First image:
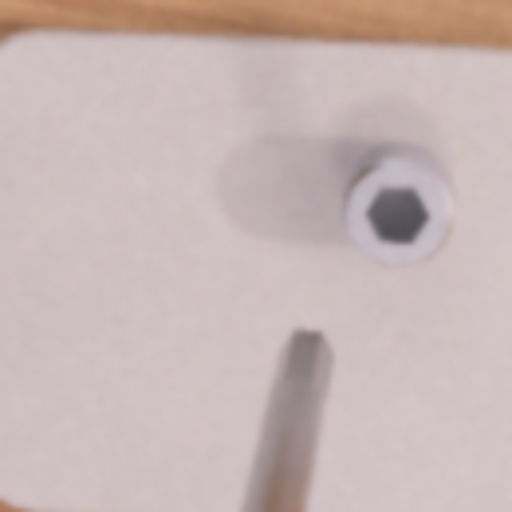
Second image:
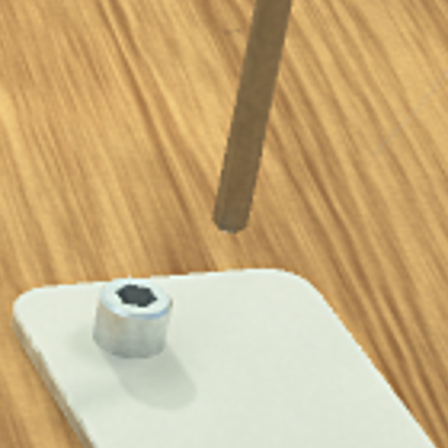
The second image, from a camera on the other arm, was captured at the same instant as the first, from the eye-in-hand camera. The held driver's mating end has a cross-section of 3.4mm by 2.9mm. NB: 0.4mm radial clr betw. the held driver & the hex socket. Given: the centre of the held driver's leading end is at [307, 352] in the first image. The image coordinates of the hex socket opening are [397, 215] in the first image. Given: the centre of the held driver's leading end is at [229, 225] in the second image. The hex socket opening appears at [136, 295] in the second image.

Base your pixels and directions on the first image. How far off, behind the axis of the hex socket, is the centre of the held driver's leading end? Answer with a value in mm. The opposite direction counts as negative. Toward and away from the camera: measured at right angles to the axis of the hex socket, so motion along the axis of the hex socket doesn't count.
6.4
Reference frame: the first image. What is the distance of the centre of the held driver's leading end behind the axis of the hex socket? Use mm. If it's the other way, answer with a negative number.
6.4
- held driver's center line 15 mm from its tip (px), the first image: [289, 437]
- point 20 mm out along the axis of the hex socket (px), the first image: [386, 307]
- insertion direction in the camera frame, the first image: [0.09, -0.13, 0.99]
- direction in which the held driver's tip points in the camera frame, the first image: [0.09, -0.13, 0.99]
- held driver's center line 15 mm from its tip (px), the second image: [256, 90]
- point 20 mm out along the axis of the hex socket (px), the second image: [168, 121]
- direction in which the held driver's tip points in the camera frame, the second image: [-0.07, 0.84, 0.53]
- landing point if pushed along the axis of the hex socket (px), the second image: [210, 318]
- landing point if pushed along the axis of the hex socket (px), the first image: [318, 299]
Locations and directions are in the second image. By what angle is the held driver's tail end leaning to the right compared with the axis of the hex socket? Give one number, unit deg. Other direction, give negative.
0
